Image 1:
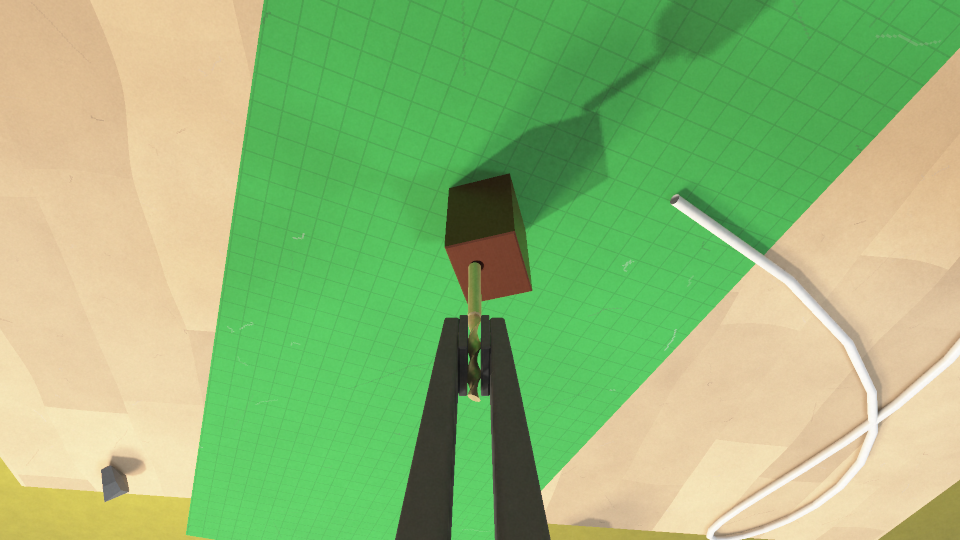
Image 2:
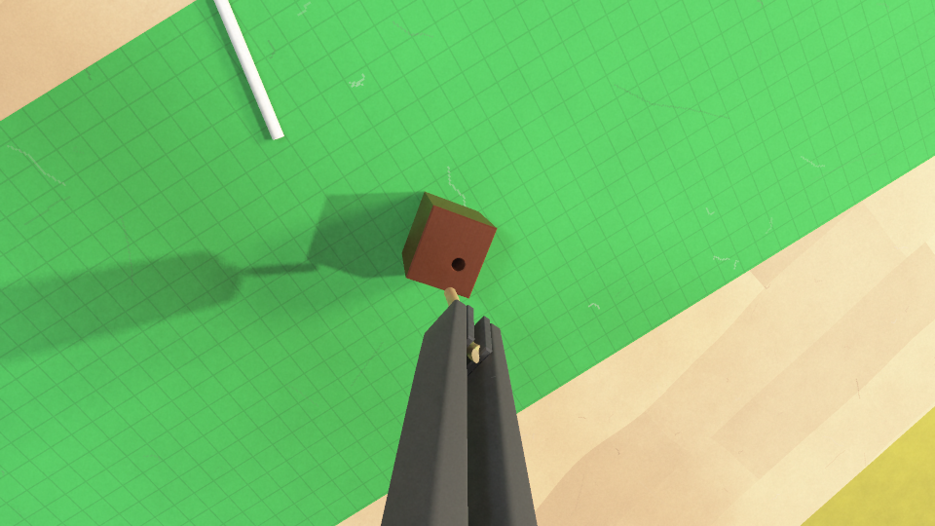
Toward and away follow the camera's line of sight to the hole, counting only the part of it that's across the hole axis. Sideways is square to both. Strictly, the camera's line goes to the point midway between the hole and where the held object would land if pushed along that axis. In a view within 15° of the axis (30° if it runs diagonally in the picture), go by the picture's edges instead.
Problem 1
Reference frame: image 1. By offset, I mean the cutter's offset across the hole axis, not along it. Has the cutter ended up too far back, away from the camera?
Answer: No
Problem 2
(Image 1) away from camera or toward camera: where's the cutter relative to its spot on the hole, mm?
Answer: toward camera, 8.7 mm
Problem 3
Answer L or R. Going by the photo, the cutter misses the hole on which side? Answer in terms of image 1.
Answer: L
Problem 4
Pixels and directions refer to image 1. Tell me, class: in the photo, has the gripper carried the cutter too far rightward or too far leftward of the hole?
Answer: It has carried it too far leftward.
